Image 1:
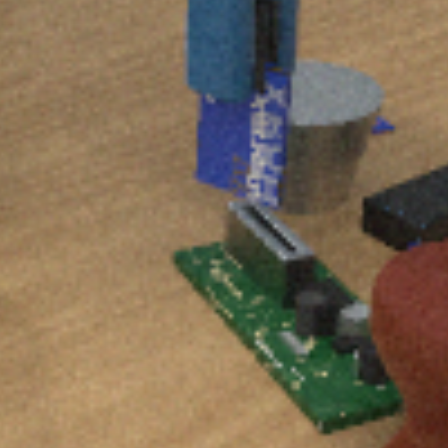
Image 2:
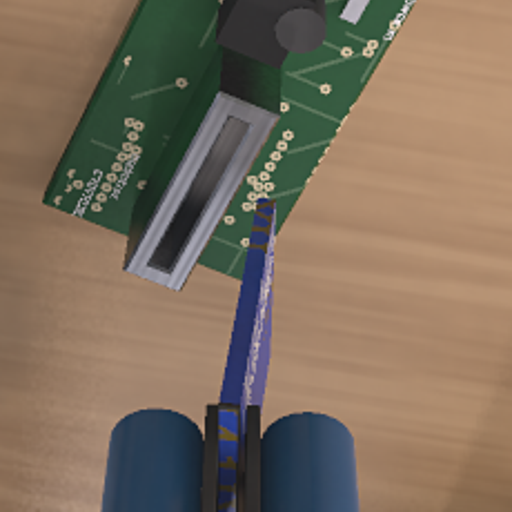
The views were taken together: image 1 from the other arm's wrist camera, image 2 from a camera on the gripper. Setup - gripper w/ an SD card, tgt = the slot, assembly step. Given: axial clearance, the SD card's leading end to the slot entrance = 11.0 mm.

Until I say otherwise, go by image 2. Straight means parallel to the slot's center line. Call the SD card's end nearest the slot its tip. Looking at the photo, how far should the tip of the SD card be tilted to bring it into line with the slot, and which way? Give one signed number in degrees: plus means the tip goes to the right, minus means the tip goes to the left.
-5°
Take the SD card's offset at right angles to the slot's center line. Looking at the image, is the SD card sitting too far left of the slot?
No
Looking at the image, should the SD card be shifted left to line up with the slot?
Yes
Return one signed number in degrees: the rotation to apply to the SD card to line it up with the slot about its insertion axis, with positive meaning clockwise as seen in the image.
24
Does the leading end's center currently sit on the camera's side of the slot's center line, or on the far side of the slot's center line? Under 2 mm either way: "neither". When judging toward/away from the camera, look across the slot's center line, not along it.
Far side
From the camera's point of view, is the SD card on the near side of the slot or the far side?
The far side.
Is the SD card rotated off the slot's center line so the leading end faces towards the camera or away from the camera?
Towards
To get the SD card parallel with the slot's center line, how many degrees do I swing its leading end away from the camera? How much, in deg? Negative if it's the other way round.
3
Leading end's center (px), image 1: (238, 193)
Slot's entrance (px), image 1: (270, 226)
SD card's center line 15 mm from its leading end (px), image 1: (241, 131)
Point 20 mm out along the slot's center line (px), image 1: (273, 150)
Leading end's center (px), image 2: (264, 277)
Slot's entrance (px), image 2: (198, 197)
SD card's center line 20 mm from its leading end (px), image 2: (242, 404)
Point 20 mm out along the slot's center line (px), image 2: (188, 304)
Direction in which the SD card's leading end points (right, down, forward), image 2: [0.13, -0.49, 0.86]
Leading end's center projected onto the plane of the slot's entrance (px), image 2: (266, 220)
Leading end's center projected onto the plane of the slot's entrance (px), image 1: (236, 235)
